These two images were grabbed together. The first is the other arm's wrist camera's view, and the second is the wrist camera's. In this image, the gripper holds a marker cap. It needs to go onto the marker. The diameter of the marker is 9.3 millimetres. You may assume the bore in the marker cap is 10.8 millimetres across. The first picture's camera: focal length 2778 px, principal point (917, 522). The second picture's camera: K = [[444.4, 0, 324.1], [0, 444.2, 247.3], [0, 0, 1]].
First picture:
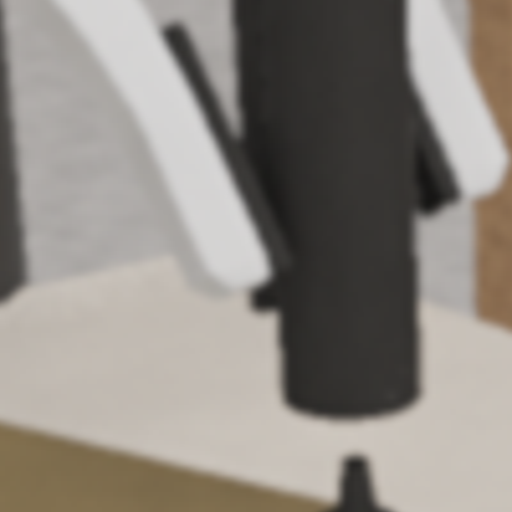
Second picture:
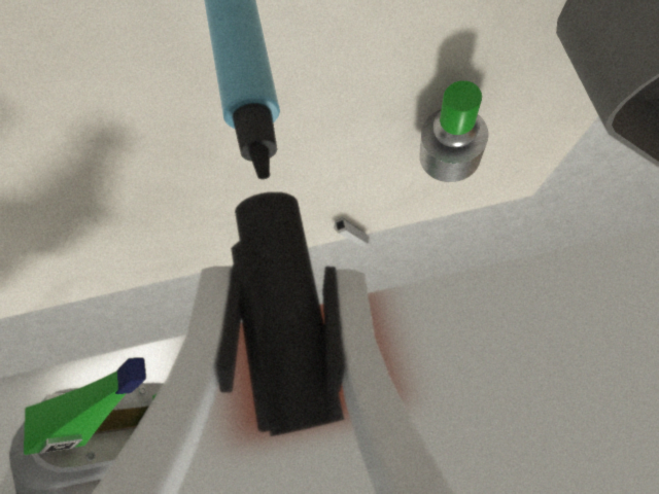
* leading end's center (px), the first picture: (352, 398)
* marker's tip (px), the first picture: (355, 459)
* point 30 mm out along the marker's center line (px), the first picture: (342, 168)
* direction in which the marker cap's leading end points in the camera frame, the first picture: [-0.03, 0.92, 0.38]
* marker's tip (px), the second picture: (263, 176)
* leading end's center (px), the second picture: (266, 206)
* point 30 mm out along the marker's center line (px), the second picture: (288, 306)
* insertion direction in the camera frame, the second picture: [-0.21, -0.92, 0.34]
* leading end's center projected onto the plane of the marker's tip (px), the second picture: (261, 179)
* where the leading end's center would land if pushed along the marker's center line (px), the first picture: (355, 463)

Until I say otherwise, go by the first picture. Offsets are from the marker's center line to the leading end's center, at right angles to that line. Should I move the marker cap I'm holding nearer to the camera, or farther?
I should move it farther.

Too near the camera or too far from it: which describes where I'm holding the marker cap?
Too near the camera.
